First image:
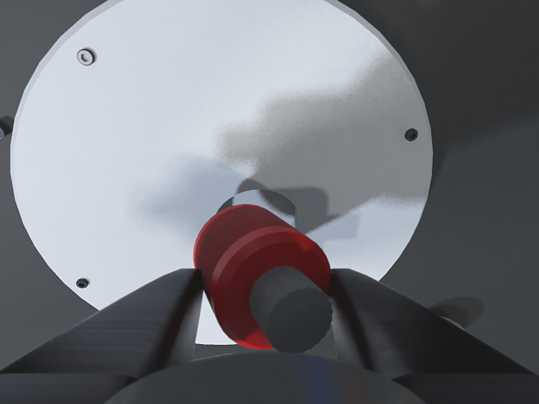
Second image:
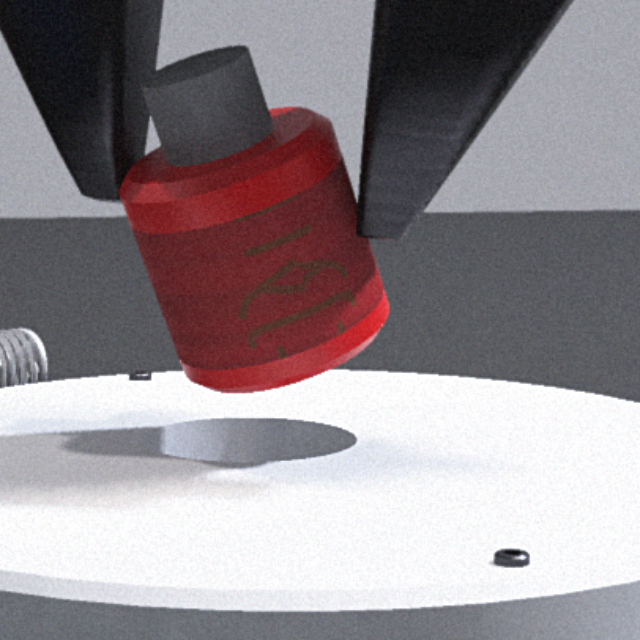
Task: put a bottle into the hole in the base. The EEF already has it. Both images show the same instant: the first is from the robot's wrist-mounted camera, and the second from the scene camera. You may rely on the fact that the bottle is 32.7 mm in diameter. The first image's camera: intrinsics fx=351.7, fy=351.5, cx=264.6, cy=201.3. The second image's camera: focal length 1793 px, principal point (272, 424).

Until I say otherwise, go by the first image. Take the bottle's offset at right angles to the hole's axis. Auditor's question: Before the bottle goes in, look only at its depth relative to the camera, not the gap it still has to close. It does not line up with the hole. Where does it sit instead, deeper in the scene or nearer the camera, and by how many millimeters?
Nearer the camera, 3 mm
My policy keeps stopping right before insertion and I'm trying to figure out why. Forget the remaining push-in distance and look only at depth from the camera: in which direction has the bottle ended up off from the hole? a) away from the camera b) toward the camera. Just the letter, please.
b
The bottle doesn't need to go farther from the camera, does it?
Yes, it does.
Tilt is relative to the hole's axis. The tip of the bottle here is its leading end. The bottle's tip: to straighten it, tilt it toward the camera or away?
Toward, by 14.6°.
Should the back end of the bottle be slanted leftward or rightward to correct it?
It should be slanted leftward.
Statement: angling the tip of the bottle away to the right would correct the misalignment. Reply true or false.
true
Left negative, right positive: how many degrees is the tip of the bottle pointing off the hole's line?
-15.8°
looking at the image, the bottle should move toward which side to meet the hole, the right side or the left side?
the right side
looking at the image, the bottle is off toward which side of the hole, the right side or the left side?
the left side
